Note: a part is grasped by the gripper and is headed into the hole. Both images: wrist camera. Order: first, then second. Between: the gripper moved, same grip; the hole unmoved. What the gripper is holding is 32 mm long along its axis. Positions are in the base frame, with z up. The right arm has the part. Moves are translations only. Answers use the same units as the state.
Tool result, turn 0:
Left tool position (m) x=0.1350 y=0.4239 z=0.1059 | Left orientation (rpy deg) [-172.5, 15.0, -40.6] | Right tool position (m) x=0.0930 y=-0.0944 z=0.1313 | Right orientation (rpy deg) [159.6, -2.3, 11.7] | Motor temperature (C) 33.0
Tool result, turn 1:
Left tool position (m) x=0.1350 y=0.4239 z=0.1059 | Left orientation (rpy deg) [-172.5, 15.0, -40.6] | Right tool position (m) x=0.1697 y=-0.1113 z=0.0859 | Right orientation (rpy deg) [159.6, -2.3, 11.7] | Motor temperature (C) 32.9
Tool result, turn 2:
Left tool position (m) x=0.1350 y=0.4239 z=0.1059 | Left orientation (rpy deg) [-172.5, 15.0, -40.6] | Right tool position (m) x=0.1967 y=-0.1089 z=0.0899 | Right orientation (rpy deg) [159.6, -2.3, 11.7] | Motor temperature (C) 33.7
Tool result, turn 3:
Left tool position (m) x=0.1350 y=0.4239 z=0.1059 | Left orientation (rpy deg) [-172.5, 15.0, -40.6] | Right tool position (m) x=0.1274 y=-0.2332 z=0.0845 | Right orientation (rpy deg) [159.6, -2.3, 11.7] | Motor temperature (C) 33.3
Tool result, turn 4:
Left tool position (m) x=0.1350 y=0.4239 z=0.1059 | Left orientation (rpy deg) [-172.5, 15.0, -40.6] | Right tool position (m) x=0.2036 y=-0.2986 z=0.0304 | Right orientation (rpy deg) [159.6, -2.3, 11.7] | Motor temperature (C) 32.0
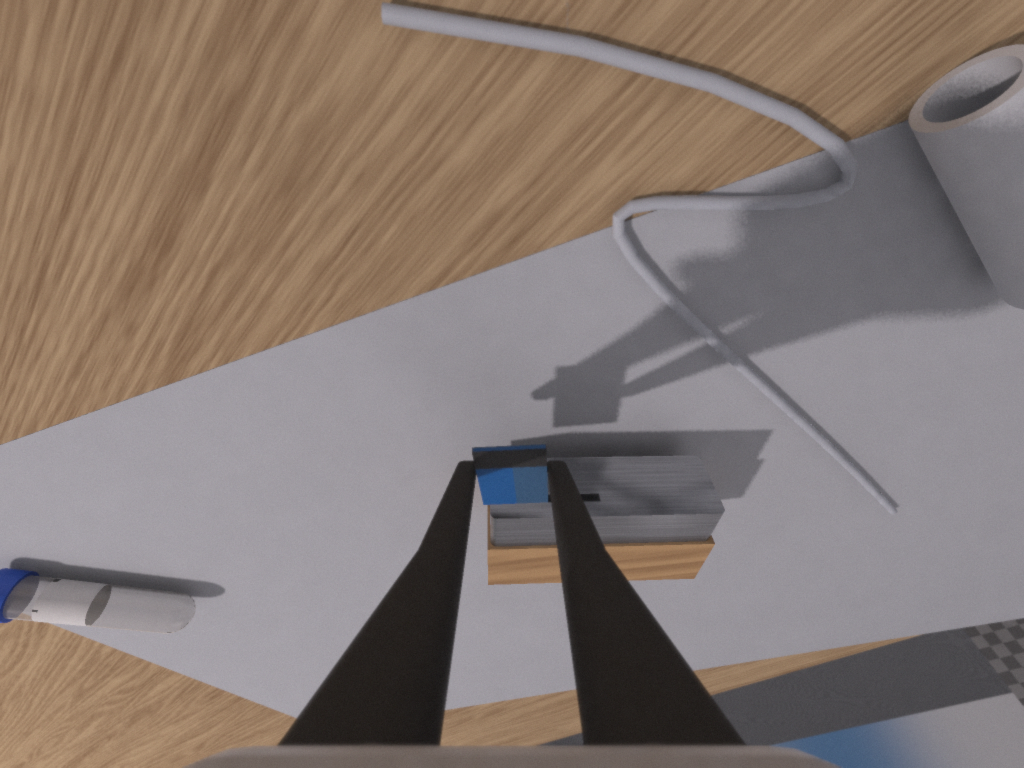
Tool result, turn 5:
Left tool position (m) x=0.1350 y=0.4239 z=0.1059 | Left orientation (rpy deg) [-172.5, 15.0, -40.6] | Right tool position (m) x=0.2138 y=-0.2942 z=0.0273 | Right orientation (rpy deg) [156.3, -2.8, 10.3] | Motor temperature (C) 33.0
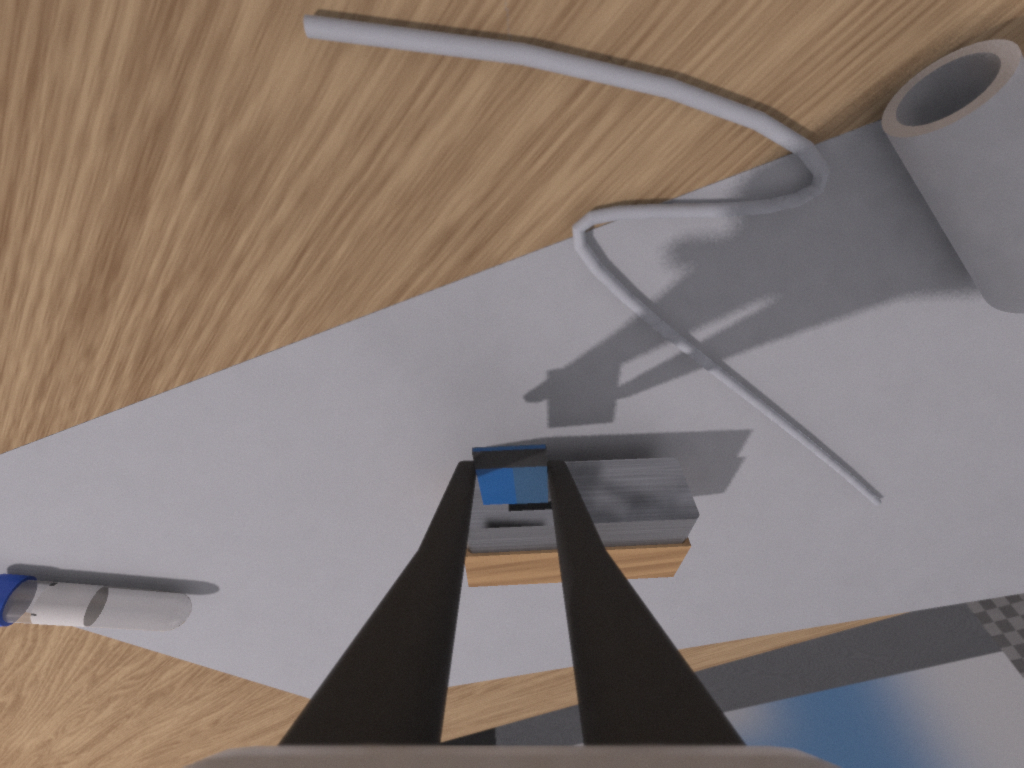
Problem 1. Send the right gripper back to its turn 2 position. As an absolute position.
x=0.1967 y=-0.1089 z=0.0899
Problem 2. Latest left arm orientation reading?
[-172.5, 15.0, -40.6]
